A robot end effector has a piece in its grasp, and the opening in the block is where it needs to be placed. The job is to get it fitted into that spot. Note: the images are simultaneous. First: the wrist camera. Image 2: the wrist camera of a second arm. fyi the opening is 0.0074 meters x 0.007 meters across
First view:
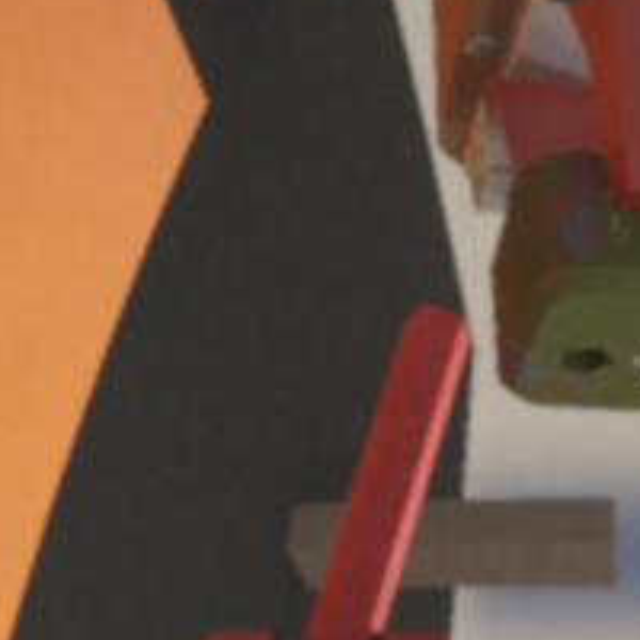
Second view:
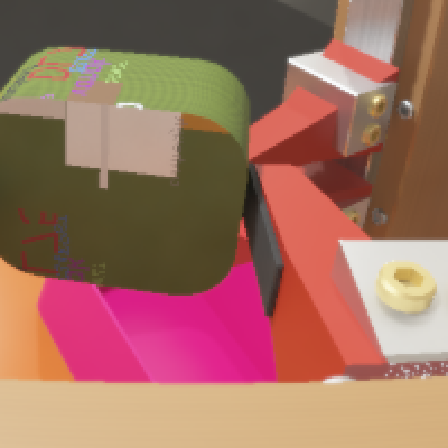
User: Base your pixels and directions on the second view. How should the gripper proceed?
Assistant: Swing the piece's rear end 17° to the near side, pivoting on its leading end. Roll it 22° counterclockwise, as seen from its rear end. Shift the piece 22.7 mm left and 20.3 mm to the near side. Then guide it straight in.
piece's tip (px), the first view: (441, 321)
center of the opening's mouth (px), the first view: (586, 360)
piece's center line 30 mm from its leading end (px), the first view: (360, 579)
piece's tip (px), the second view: (240, 250)
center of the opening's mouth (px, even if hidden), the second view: (124, 155)
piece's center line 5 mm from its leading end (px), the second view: (239, 241)
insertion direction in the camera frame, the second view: [-0.20, 0.52, -0.83]
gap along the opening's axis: 7.9 mm
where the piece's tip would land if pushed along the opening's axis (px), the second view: (238, 277)
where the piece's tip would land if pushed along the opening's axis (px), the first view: (438, 261)
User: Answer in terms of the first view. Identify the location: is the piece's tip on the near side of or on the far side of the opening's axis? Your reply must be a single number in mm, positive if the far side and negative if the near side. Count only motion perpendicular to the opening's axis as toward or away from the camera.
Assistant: -25.4
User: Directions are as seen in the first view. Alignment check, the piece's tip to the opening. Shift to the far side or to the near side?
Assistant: far side
